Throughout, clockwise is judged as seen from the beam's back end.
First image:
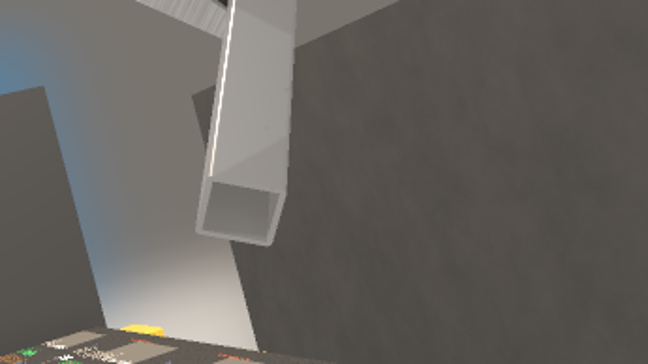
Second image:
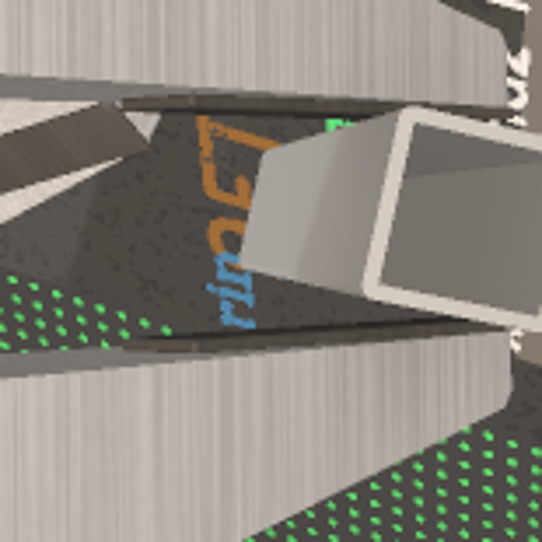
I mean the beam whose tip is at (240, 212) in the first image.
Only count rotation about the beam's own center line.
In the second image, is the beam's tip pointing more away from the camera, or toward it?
Away

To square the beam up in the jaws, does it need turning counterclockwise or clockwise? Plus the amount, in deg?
13 degrees counterclockwise
